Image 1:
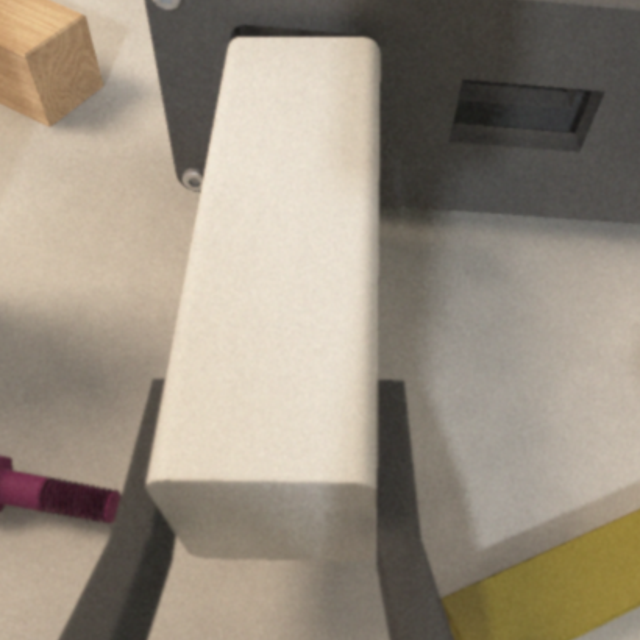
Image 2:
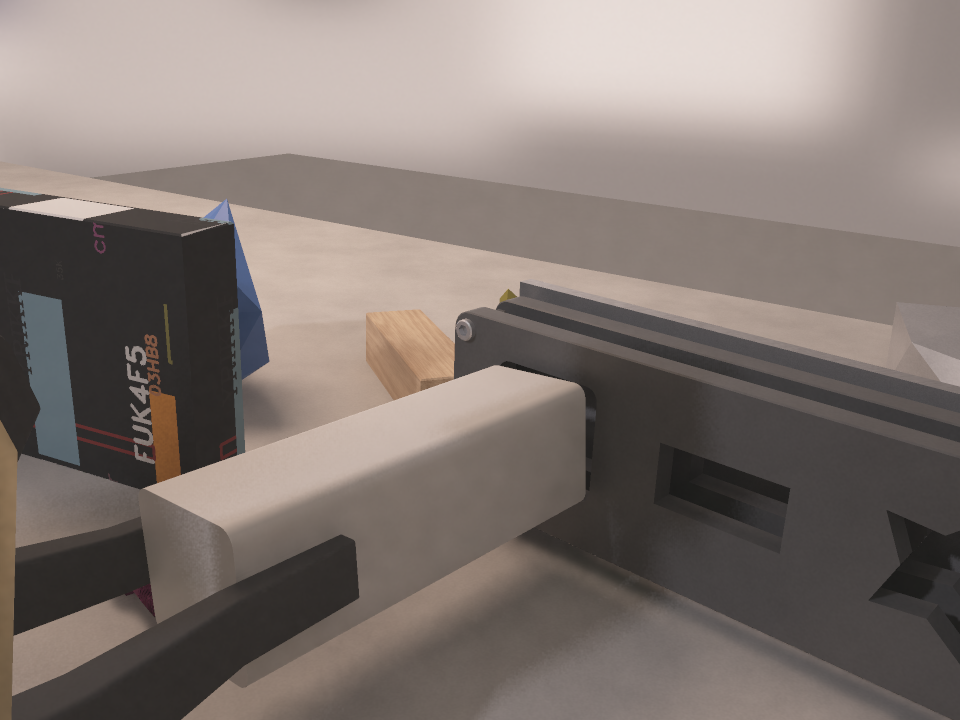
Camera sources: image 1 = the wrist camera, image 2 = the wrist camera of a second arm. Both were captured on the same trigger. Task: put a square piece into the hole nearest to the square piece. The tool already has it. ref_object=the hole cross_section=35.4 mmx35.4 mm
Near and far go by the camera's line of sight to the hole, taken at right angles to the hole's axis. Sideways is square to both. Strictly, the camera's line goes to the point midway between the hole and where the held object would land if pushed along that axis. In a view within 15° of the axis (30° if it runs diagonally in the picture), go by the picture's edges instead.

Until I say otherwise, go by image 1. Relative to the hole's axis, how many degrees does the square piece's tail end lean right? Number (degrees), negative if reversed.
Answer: 0
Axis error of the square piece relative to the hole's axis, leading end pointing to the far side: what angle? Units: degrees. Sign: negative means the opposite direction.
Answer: 0
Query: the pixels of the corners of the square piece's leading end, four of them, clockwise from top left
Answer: (225, 37), (380, 37), (377, 166), (248, 165)
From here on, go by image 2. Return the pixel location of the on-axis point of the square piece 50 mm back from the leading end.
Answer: (408, 488)
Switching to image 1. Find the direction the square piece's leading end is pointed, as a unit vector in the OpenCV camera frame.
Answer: [0.02, -0.87, 0.49]
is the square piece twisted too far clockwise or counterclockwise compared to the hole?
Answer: counterclockwise
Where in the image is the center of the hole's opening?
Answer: (305, 99)
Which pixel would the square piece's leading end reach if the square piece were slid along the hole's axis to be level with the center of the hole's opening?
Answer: (309, 95)
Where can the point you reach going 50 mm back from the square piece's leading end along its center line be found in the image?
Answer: (295, 257)
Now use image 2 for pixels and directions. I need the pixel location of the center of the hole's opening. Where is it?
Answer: (543, 430)
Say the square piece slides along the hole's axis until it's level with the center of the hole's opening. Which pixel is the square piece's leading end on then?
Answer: (546, 427)
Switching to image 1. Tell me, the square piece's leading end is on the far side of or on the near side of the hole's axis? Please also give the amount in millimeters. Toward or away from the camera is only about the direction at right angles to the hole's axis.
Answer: Near side, 1 mm
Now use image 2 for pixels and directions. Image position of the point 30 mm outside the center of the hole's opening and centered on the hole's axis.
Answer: (473, 461)
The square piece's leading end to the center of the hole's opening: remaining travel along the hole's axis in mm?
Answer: 5 mm
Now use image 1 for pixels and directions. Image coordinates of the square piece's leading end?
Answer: (308, 107)
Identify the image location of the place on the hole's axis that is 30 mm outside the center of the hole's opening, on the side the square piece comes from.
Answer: (298, 181)
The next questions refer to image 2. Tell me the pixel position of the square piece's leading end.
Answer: (535, 432)
